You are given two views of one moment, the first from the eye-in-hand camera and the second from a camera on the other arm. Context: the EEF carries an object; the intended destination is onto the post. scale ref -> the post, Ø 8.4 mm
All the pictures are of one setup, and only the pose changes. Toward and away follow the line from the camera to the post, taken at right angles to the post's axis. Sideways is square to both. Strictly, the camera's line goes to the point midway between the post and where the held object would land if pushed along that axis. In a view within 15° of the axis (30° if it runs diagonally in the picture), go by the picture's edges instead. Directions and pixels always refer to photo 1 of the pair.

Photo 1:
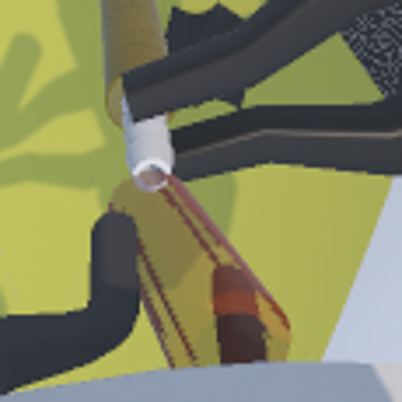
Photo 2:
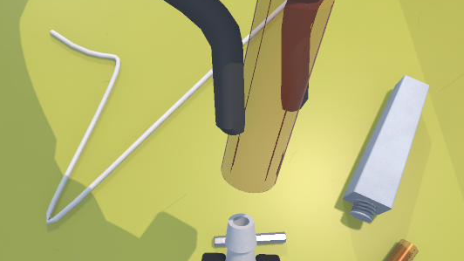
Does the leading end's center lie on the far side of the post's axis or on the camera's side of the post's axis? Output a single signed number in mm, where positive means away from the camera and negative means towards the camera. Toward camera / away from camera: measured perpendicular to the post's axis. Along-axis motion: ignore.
-2

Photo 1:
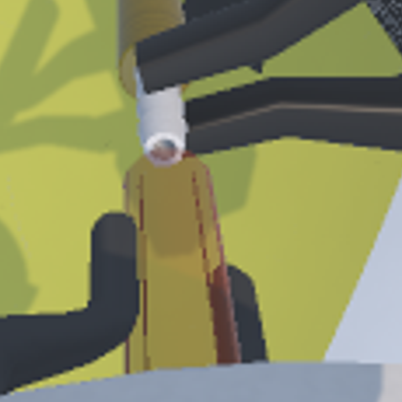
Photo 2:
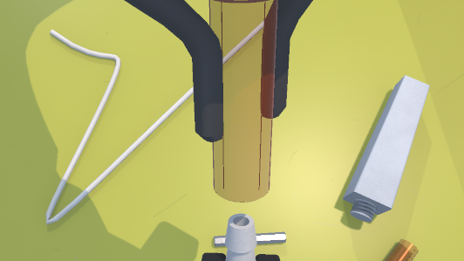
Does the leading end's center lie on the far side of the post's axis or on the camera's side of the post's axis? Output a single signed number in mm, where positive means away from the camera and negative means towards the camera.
0

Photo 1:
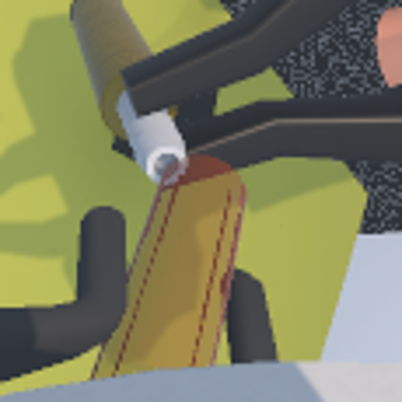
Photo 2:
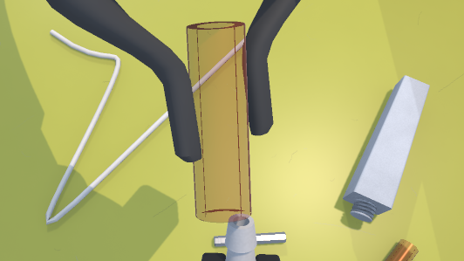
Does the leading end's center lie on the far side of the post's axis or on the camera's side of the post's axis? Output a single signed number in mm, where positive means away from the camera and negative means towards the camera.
5

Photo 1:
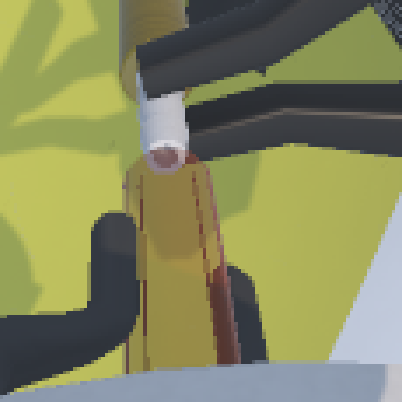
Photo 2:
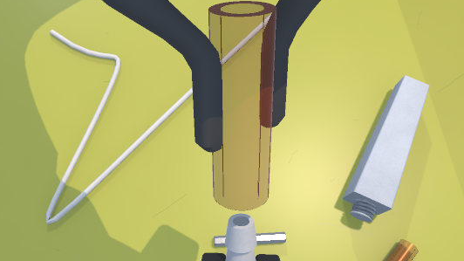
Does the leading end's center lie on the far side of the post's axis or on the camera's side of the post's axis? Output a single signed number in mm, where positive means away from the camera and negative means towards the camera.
0

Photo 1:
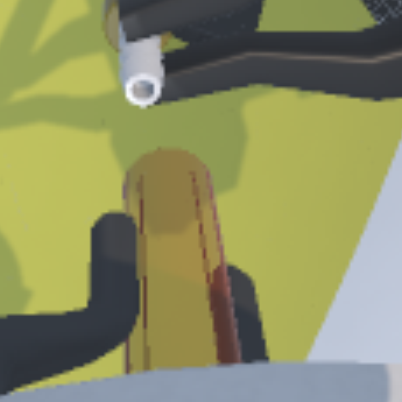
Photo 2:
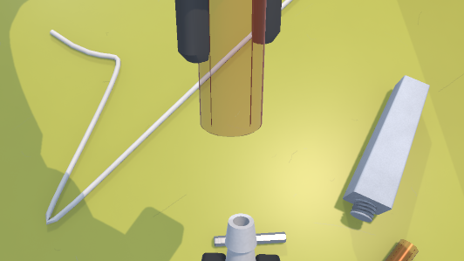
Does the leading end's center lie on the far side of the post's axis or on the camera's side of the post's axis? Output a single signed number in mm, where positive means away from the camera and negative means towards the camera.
2
